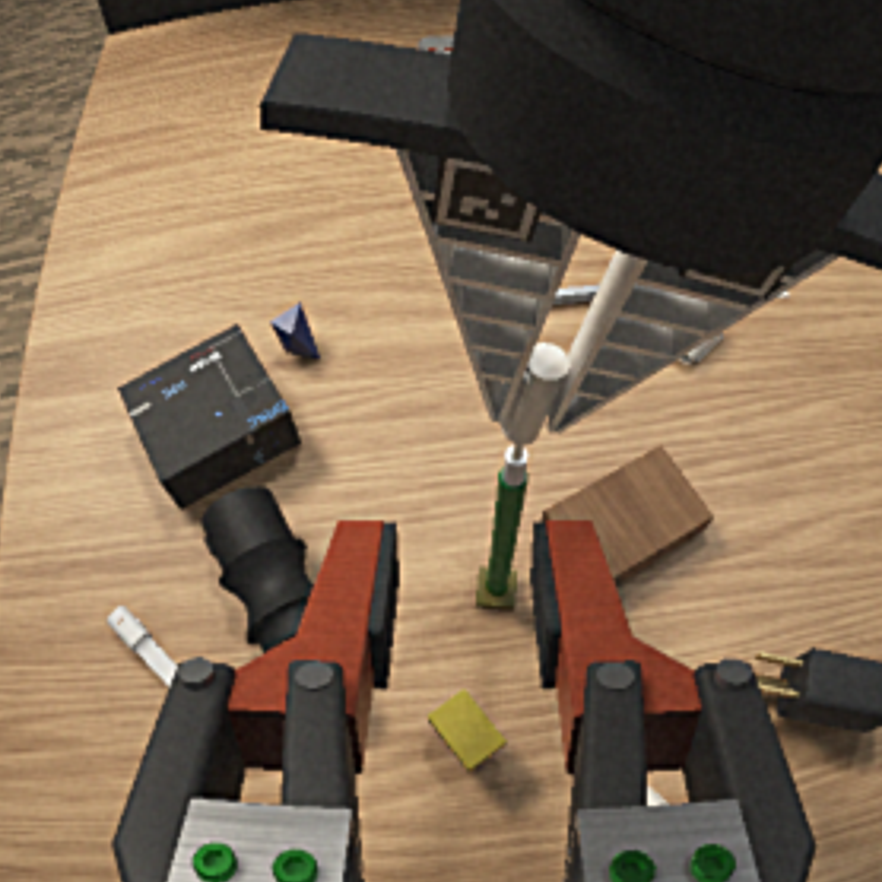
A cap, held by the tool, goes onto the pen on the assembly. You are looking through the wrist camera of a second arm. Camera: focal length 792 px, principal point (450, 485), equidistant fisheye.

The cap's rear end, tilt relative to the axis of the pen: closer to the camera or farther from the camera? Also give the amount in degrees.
2° farther
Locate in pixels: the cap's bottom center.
(520, 429)
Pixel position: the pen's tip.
(518, 440)
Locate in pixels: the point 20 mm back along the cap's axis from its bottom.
(537, 386)
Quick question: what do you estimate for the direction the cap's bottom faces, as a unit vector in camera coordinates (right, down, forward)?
[-0.13, 0.44, 0.89]
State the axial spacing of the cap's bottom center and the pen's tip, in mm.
5.9
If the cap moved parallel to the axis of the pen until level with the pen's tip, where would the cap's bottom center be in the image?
(519, 440)
